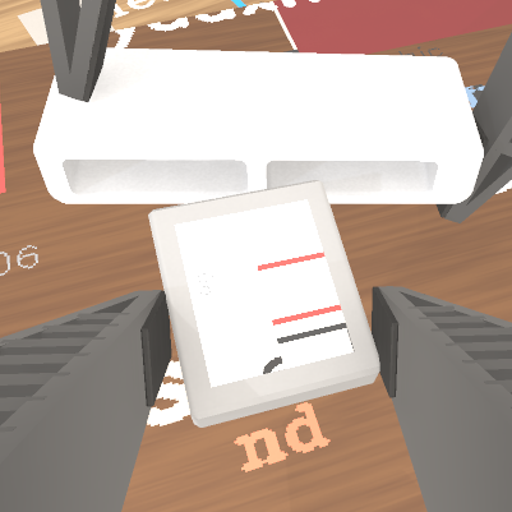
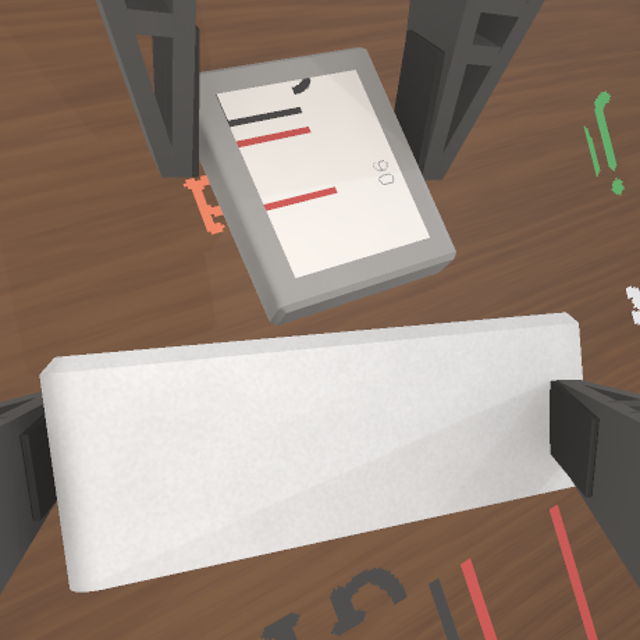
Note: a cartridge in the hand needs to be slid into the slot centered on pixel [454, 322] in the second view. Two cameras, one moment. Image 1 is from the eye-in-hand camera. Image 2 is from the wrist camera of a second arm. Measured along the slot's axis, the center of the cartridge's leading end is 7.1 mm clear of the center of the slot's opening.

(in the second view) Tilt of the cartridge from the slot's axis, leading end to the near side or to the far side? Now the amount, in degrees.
near side, 7.3°

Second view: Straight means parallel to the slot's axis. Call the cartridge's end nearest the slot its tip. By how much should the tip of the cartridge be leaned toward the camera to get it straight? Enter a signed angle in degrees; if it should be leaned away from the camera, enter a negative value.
-7.3°

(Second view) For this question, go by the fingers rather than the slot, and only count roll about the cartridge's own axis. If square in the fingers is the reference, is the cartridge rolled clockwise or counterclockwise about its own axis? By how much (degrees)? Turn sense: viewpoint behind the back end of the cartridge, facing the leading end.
clockwise, 1.6°

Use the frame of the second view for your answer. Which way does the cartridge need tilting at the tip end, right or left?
Left

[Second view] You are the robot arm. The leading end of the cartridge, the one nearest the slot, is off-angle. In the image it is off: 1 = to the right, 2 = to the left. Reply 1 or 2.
1

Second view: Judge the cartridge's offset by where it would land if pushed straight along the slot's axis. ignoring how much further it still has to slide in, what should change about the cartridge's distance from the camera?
make it farther

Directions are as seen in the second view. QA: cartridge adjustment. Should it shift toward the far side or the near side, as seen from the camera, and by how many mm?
Far side, 7 mm

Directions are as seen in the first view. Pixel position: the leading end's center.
(237, 203)

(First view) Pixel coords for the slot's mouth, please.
(158, 178)

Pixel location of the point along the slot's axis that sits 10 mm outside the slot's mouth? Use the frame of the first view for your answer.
(154, 210)

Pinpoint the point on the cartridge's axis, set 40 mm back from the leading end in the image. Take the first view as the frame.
(283, 376)

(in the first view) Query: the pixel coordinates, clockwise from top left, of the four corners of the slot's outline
(59, 158), (246, 159), (248, 195), (72, 195)

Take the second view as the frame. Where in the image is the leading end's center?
(368, 291)

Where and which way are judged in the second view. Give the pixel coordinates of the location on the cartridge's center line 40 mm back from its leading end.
(283, 96)

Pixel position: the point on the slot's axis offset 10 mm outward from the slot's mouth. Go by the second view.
(449, 270)

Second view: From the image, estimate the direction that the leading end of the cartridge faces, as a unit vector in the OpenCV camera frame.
[0.40, 0.92, -0.04]

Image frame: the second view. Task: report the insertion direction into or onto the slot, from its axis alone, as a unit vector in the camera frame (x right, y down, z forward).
[0.09, 0.99, 0.09]

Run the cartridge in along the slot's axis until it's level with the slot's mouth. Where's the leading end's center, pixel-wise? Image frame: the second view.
(372, 330)

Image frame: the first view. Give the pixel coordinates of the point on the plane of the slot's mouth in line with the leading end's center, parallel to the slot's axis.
(238, 180)
